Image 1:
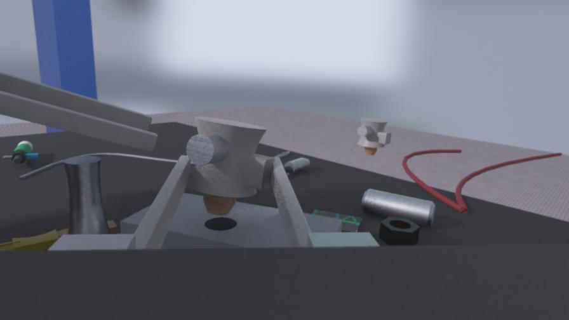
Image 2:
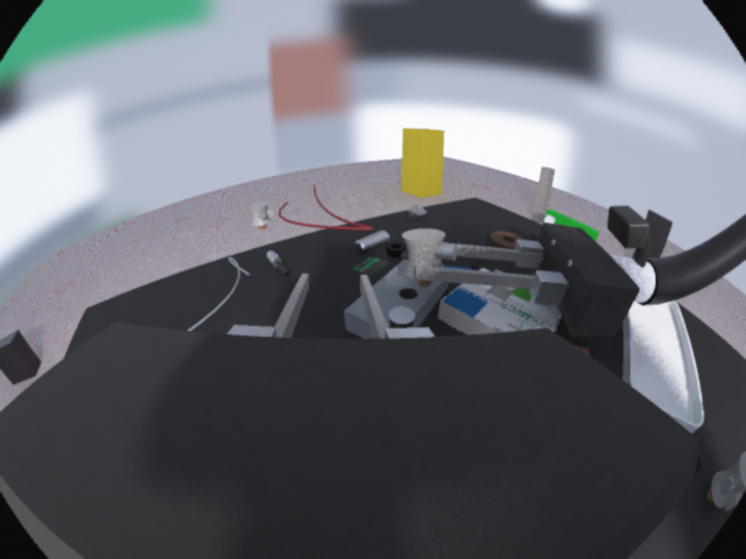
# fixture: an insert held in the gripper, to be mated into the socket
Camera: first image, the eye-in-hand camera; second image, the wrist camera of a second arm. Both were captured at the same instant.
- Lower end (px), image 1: (217, 212)
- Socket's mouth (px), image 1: (220, 223)
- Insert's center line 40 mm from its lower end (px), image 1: (231, 123)
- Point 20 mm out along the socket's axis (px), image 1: (221, 184)
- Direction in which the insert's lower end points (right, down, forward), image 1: [-0.17, 0.98, 0.14]
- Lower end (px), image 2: (424, 284)
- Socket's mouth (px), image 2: (408, 293)
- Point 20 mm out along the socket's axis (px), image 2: (409, 272)
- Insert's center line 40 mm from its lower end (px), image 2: (423, 234)
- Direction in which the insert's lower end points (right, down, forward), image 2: [0.09, 0.91, 0.42]
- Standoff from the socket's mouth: 11 mm
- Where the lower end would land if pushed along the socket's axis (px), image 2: (423, 295)
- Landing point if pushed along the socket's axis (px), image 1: (217, 235)
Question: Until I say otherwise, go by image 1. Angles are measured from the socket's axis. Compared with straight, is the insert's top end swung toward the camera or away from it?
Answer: The top end is swung away from the camera.
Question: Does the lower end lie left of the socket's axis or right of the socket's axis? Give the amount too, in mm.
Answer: Left, 2 mm
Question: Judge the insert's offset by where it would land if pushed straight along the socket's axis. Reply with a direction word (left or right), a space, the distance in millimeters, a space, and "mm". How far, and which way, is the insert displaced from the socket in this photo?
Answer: left 2 mm
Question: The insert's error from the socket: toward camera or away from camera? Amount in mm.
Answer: Toward camera, 12 mm.
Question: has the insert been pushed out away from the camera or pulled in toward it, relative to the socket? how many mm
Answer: pulled in toward the camera, 12 mm
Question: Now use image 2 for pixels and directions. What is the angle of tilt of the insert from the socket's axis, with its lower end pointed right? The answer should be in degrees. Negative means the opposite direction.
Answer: 5.7
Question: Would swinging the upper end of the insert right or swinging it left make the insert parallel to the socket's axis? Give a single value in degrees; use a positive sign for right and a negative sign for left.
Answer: 5.7
